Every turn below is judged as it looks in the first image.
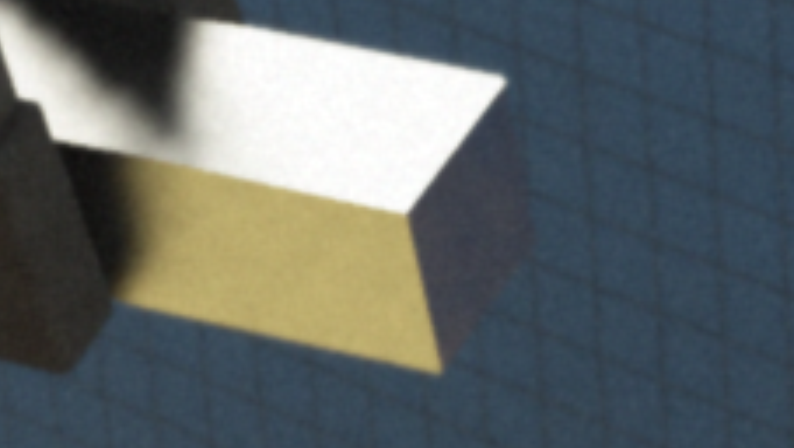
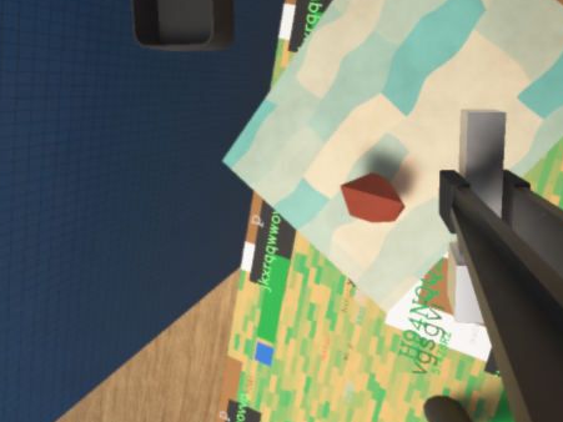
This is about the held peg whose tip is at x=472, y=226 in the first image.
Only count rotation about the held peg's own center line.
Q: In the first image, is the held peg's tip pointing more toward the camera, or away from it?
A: toward

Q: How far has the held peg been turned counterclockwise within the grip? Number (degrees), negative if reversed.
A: -5
